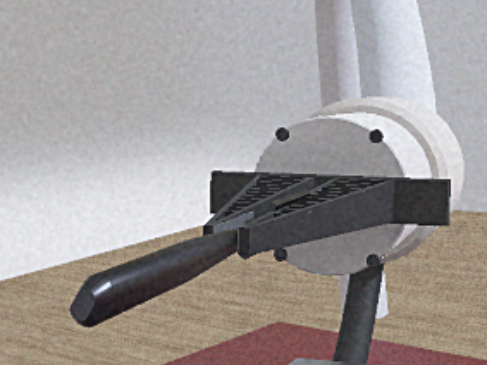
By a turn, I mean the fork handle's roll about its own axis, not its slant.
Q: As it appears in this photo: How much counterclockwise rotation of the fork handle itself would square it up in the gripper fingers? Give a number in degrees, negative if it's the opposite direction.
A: 30
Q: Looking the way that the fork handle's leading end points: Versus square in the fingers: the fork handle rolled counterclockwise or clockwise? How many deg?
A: counterclockwise, 30°
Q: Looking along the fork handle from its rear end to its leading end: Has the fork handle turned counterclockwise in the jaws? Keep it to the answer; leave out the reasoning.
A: yes
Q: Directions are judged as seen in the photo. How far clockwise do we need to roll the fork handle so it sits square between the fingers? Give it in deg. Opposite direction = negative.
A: -30
